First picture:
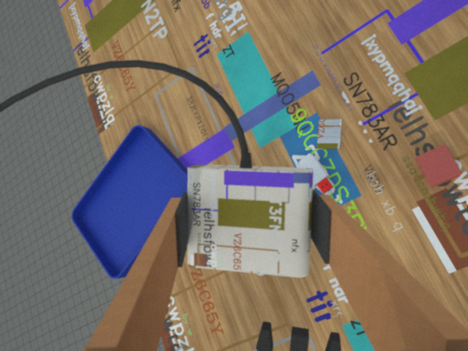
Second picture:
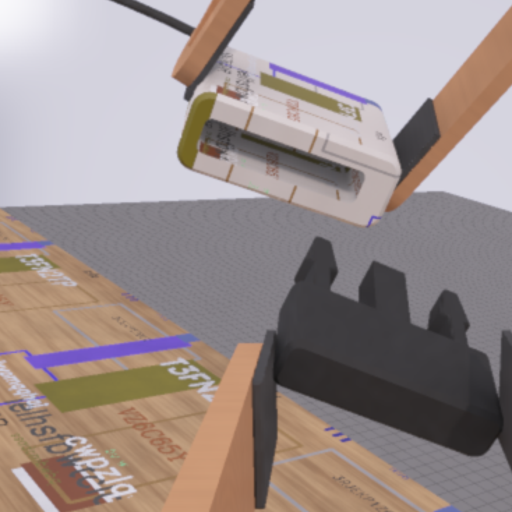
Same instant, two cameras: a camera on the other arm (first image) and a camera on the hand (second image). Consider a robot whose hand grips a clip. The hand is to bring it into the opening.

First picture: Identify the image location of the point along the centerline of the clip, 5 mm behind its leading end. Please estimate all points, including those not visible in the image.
(299, 342)
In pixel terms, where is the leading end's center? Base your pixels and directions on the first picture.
(300, 331)
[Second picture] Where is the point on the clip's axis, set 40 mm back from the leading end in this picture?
(390, 396)
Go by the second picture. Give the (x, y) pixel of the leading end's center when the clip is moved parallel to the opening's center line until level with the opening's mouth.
(368, 219)
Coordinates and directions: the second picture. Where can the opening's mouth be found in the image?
(282, 162)
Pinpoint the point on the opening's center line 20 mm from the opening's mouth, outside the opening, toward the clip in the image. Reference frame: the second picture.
(283, 199)
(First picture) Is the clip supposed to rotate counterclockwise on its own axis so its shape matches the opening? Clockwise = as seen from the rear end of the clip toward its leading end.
Yes
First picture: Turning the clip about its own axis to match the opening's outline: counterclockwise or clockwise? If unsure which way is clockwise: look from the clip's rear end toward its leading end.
Counterclockwise
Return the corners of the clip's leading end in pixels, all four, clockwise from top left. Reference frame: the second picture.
(316, 235), (459, 294), (443, 320), (302, 262)
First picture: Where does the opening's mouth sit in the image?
(244, 264)
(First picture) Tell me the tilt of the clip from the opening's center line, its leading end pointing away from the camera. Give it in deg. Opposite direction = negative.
-2
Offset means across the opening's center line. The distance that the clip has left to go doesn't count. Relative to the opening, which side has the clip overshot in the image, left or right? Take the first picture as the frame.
Right
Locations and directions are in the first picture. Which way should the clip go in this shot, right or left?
It should go left.
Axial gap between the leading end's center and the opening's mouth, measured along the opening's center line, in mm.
28.6 mm
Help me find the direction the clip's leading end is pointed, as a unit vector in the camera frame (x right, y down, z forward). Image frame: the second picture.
[-0.02, -0.50, 0.87]
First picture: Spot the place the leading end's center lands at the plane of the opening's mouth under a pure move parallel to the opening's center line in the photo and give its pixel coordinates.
(302, 265)
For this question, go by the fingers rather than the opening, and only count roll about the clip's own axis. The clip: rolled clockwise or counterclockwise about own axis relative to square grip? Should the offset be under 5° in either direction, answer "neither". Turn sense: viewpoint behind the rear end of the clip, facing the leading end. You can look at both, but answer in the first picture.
Clockwise
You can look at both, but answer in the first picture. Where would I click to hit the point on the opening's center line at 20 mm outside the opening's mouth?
(243, 311)
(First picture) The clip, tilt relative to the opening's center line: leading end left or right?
Right
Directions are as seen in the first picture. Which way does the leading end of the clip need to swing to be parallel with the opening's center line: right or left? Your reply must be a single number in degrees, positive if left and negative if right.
3
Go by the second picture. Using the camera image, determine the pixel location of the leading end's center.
(381, 279)
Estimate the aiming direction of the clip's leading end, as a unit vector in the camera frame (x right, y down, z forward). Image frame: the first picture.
[0.07, -0.99, -0.15]
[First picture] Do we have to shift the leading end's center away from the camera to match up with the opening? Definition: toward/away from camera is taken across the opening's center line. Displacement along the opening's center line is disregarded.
No
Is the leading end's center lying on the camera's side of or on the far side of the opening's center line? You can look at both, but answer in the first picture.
Far side
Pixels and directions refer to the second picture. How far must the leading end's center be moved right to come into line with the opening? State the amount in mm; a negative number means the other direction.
-17.6
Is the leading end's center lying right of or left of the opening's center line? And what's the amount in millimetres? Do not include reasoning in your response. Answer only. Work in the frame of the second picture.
Right, 17.6 mm
